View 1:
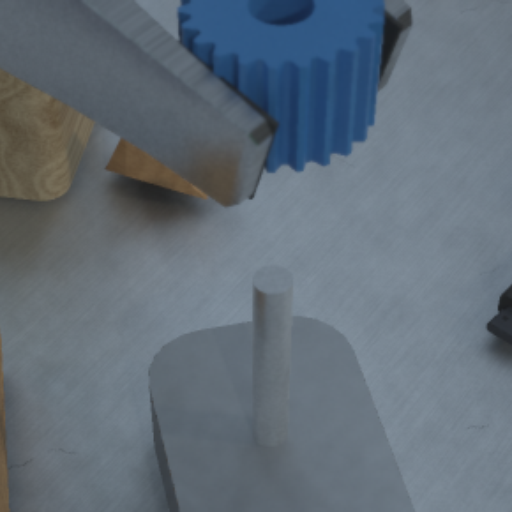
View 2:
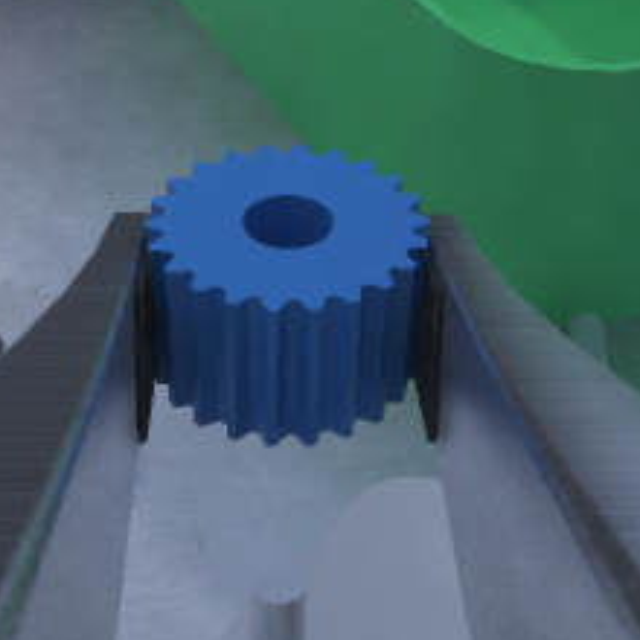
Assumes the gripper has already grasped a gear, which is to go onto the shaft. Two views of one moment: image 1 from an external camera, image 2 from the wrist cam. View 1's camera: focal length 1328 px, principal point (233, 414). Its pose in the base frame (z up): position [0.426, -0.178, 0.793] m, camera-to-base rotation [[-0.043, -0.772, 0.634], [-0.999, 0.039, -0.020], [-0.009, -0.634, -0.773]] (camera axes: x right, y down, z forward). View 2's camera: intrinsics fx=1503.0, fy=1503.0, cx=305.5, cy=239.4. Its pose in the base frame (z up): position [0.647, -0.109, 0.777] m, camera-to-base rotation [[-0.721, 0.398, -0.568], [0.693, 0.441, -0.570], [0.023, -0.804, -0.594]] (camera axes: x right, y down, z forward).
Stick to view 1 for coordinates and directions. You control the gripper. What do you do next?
It's lined up and straight, so push it straight on.
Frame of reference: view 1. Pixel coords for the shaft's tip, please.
(273, 279)
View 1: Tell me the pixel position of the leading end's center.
(279, 109)
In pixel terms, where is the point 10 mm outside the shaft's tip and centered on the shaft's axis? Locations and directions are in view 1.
(273, 231)
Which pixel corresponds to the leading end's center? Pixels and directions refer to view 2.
(285, 353)
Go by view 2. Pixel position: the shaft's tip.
(278, 581)
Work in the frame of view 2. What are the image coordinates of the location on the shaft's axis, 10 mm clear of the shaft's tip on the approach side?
(280, 518)
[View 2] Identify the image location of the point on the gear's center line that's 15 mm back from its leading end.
(287, 229)
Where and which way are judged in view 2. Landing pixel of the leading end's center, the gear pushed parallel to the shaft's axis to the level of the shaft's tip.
(280, 577)
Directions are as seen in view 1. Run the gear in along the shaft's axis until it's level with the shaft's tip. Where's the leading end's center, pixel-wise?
(275, 282)
